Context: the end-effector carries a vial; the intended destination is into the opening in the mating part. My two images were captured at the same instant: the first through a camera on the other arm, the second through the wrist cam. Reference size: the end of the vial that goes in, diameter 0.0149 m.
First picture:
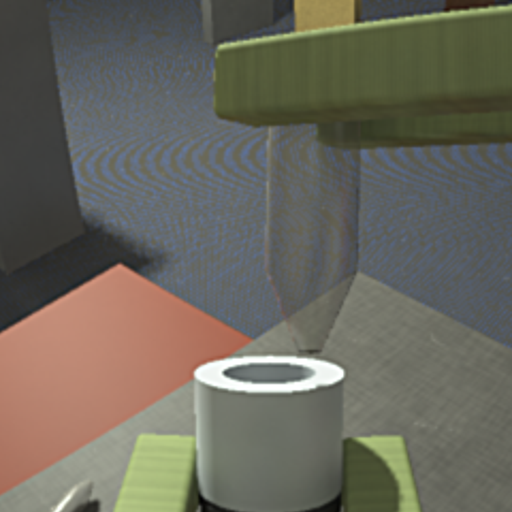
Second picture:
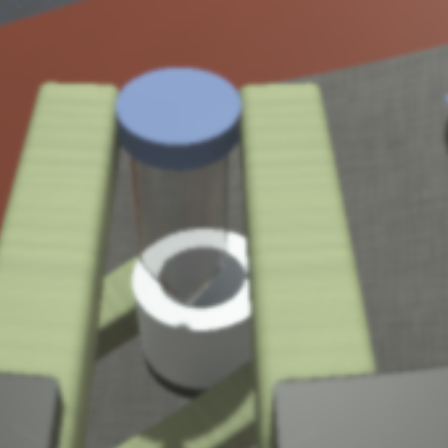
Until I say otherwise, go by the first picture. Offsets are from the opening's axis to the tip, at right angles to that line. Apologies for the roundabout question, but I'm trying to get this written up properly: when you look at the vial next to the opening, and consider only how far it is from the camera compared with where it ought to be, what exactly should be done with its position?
Move it farther from the camera

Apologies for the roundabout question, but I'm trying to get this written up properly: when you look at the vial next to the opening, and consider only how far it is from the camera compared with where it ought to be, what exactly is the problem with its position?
It's too close to the camera

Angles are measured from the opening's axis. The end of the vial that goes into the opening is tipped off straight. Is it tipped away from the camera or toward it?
toward

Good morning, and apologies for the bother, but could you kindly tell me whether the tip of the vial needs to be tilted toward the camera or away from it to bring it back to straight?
Away

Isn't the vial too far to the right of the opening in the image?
Yes

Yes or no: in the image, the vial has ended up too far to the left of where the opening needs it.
No

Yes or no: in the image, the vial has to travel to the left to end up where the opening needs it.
Yes
